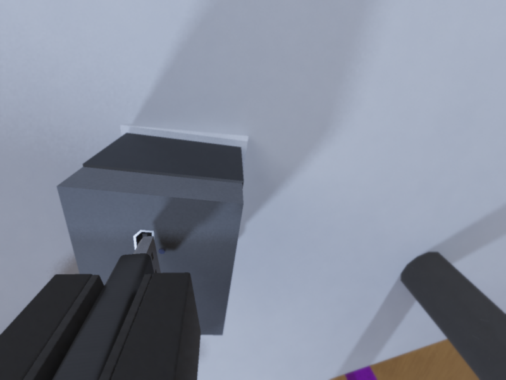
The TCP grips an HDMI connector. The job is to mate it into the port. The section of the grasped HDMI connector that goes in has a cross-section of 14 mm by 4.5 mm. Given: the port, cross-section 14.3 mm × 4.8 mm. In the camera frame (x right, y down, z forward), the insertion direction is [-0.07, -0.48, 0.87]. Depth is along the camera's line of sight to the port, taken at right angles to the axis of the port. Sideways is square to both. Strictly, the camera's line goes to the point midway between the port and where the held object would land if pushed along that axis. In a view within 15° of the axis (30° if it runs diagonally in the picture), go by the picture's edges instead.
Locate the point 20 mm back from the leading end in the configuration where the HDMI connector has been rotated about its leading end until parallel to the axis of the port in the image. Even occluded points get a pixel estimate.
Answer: (122, 319)
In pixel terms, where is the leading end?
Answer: (149, 255)
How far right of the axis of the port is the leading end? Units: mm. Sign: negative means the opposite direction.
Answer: 2
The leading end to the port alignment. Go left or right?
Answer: left
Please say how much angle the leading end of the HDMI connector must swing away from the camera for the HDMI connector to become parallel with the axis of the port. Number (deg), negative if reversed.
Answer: -6
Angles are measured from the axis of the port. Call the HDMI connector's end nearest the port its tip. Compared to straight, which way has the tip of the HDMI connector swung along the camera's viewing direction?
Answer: Away from the camera
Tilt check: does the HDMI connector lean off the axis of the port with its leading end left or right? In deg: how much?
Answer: left, 1°
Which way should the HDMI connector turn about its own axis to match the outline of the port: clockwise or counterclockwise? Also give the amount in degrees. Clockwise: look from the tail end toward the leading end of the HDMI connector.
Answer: clockwise, 8°
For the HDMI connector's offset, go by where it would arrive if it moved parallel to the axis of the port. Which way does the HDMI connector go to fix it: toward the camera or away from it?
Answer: Away from the camera, 2 mm.
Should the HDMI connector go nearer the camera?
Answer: No
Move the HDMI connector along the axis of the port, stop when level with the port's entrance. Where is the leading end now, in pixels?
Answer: (153, 246)
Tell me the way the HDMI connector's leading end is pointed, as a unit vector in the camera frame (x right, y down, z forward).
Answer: [-0.13, -0.41, 0.90]
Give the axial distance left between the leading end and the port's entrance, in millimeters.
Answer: 4 mm
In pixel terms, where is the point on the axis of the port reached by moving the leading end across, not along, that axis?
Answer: (140, 258)
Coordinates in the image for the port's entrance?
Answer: (144, 249)
